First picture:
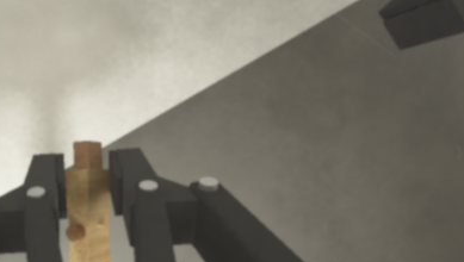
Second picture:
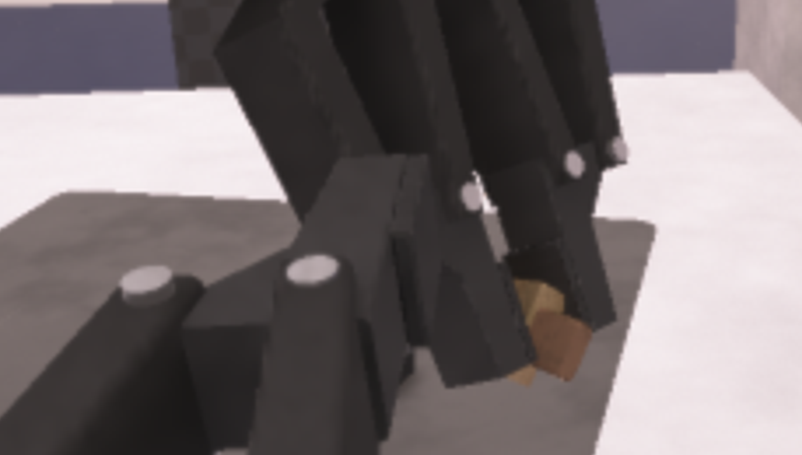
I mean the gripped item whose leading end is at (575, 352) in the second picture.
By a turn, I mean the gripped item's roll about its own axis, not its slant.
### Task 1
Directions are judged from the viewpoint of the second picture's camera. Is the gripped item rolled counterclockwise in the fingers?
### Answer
no
